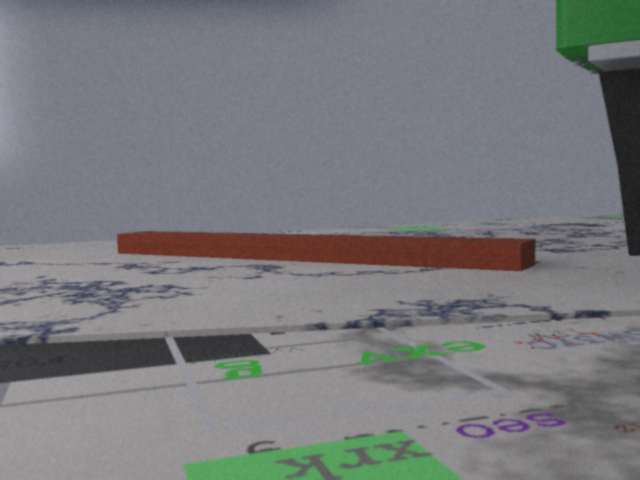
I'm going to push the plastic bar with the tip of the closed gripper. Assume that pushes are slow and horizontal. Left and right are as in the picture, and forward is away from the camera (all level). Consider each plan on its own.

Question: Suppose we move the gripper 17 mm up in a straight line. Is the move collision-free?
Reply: Yes.

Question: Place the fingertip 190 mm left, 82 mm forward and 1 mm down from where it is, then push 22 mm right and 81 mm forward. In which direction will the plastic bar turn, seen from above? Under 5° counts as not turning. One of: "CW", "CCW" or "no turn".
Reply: CW

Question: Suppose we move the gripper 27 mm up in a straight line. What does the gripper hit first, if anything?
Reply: Nothing

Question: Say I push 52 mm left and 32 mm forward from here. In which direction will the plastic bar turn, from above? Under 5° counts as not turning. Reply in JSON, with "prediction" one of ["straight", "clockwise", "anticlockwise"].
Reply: {"prediction": "straight"}

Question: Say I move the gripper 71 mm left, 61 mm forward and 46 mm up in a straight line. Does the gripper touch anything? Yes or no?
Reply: No

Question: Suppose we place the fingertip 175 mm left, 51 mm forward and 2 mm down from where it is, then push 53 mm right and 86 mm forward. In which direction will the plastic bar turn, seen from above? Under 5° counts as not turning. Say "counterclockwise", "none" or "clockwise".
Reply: counterclockwise

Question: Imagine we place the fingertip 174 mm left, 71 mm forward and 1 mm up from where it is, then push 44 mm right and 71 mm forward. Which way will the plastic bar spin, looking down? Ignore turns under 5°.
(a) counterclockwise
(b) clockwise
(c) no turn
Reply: b

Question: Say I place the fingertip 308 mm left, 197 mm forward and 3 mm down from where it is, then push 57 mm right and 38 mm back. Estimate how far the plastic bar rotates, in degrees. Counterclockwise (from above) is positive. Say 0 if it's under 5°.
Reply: 0

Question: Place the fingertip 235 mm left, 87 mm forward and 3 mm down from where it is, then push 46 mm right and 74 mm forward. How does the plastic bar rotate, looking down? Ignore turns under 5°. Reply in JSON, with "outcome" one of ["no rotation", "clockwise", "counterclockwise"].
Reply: {"outcome": "clockwise"}

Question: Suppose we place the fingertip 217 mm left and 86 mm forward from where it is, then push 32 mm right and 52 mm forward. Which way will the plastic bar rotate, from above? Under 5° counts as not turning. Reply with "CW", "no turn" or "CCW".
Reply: CW

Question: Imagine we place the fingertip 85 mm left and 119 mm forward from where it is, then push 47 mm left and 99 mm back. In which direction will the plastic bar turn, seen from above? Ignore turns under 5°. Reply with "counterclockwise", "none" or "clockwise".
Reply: clockwise
